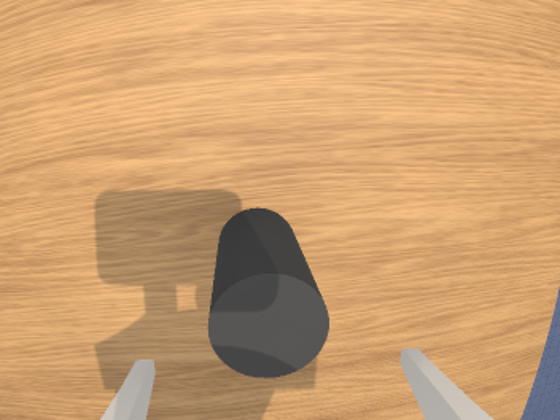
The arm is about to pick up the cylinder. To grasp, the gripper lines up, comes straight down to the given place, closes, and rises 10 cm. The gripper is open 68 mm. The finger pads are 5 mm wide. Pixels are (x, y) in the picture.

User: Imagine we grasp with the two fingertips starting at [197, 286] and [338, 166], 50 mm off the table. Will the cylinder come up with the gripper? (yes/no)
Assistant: no
